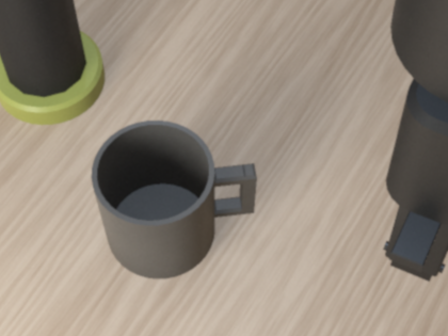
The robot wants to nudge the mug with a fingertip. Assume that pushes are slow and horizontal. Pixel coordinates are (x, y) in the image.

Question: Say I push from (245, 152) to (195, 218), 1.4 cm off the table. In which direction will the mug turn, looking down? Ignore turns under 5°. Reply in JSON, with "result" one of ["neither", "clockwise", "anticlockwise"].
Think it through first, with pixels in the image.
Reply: In the image, it goes mostly down.
The center of mass is at (166, 205). Projected to the push's height, it's at (168, 219).
The push's line passes right of the center of mass.
Pushing down, right of the center of mass, turns it clockwise.
Answer: {"result": "clockwise"}
